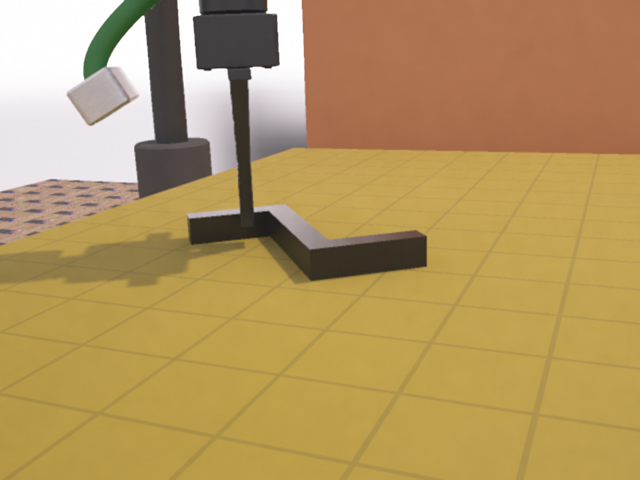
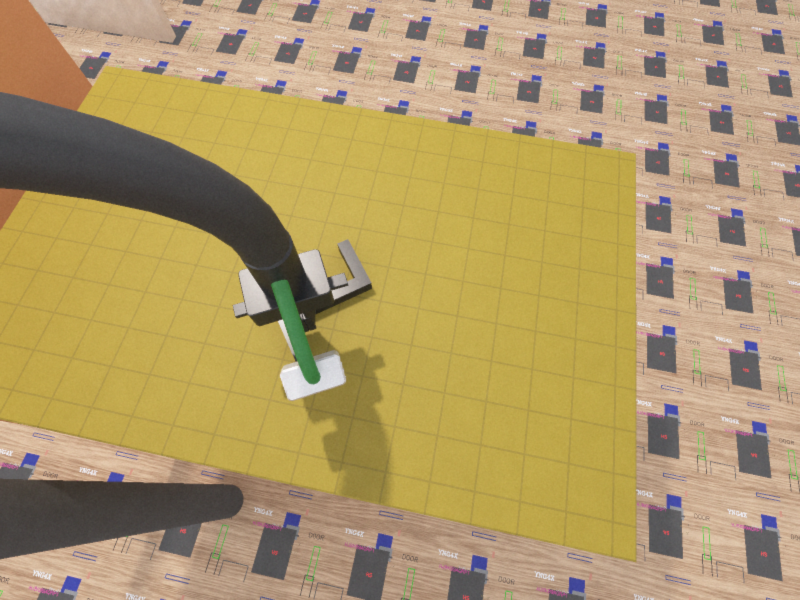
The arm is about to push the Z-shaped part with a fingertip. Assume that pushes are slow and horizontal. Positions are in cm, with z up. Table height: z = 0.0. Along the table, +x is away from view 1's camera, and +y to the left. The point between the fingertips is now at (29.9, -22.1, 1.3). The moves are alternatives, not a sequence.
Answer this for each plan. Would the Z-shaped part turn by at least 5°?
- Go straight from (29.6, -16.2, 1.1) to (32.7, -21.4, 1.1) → Yes
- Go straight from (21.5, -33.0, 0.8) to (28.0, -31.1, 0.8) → Yes
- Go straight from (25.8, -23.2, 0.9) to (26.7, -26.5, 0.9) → Yes
